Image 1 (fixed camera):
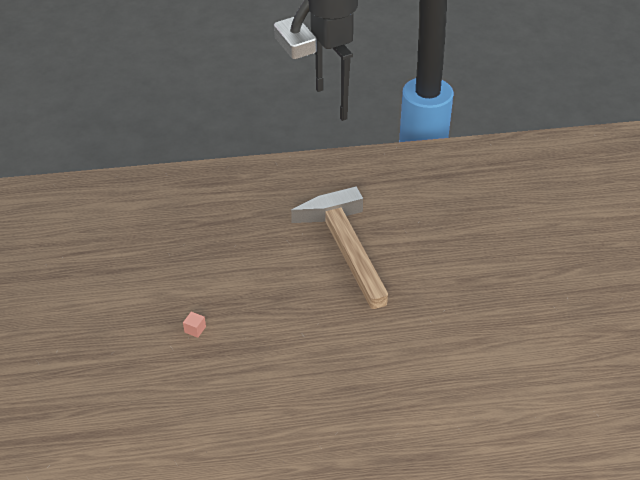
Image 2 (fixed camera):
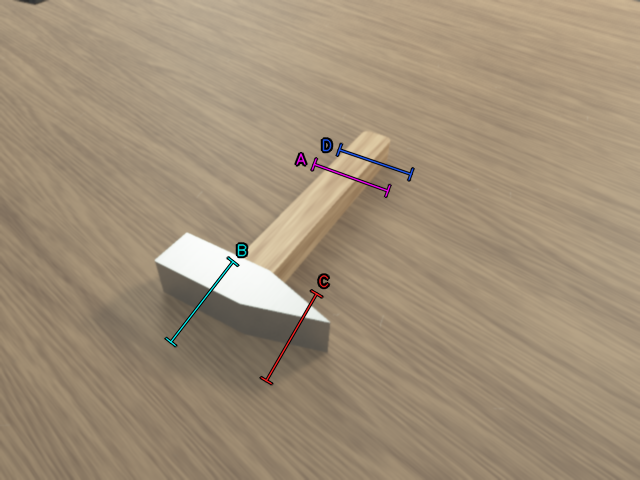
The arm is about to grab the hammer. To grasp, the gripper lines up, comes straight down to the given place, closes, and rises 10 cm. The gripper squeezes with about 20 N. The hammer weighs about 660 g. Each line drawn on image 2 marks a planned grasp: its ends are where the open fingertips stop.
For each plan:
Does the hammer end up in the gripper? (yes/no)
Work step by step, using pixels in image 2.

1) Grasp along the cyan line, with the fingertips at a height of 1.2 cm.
Open fingertips: (170, 342) and (232, 261)
Way in: clear.
The fingers overlap it by 1.7 cm from their tips.
Width at the pads: 2.8 cm
Once gripped, the pads press on it head-on.
Weight: about 660 g
Center of mass: (243, 279), 1.8 cm horizontally from the middle of where it's gripped
The pads can hold that.
Answer: yes
